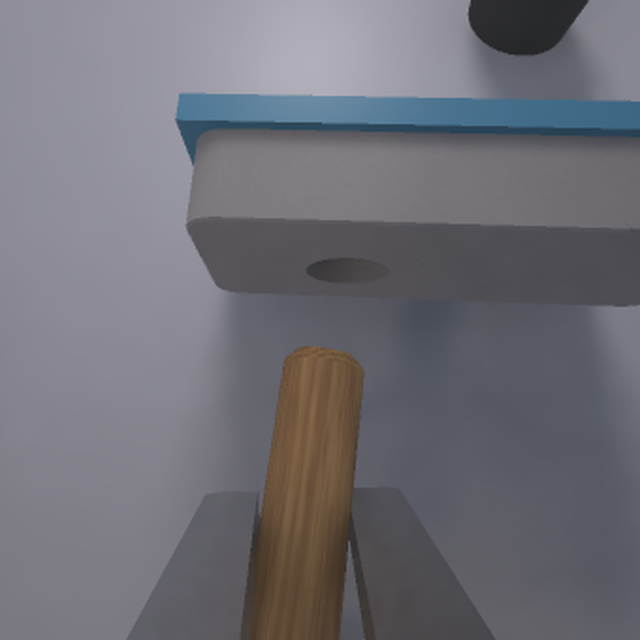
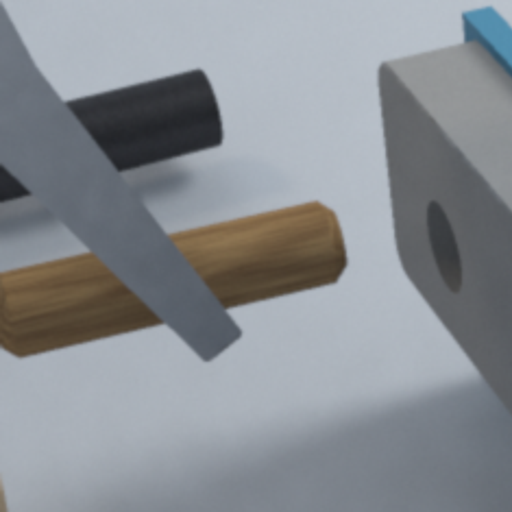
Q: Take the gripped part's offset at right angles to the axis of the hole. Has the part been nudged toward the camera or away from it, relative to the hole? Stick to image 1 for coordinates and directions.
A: Toward it
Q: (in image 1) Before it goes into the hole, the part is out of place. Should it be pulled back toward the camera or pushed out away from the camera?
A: Pushed out
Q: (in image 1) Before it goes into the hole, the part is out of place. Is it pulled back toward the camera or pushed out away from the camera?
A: Pulled back
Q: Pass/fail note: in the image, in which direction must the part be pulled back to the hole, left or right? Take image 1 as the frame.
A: Right
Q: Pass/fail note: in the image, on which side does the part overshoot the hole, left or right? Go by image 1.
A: Left
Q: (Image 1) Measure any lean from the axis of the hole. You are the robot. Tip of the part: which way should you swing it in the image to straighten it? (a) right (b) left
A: b
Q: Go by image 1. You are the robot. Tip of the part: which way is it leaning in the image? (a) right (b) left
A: a
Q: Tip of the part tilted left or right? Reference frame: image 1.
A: Right
